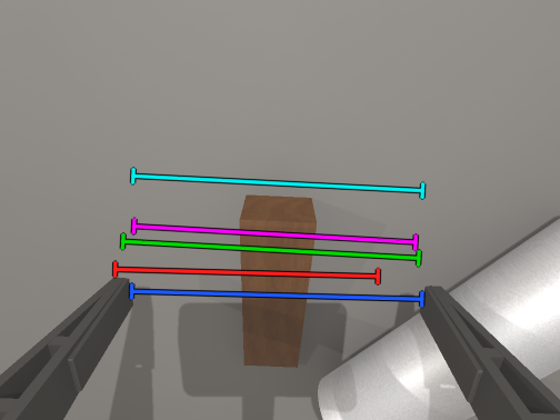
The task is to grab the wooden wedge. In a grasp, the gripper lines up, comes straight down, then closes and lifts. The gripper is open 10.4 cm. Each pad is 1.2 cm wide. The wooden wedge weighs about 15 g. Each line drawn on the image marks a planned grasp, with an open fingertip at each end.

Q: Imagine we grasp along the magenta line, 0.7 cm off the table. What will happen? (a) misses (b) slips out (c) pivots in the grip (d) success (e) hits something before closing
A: d
